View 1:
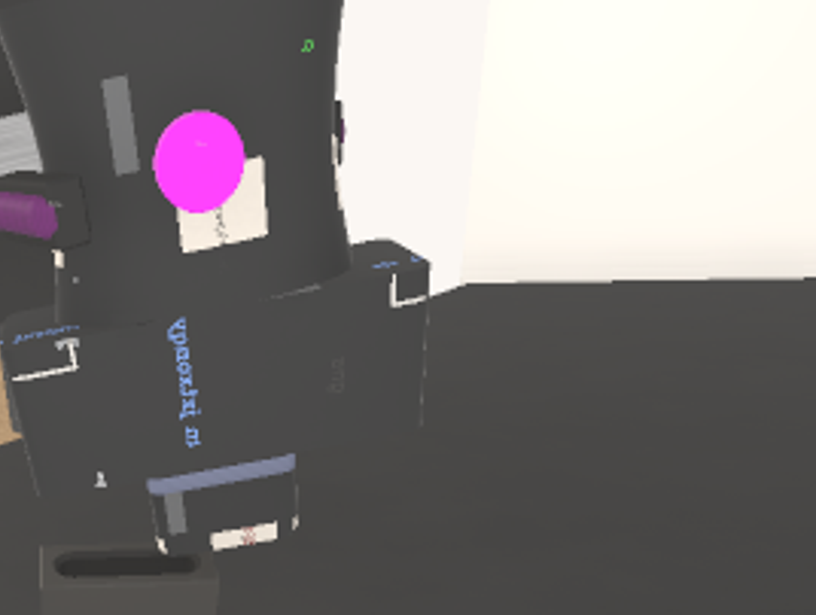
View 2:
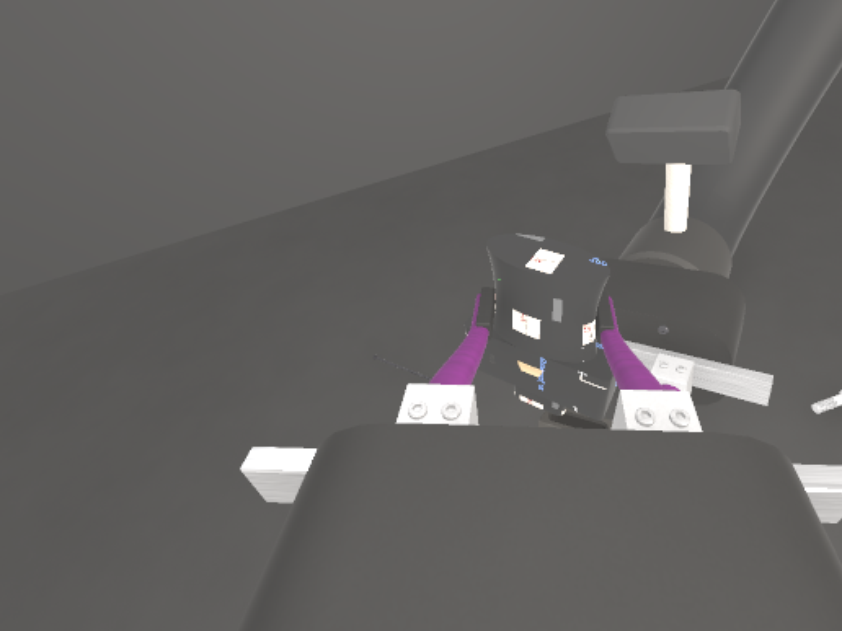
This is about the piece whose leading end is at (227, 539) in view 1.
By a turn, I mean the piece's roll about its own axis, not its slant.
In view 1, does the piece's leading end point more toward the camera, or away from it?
away
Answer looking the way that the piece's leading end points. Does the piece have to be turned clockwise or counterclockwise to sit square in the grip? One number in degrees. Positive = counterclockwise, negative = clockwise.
25.5
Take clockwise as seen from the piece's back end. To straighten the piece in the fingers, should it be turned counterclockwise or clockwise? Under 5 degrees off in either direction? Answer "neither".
counterclockwise
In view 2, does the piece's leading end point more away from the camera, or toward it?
away
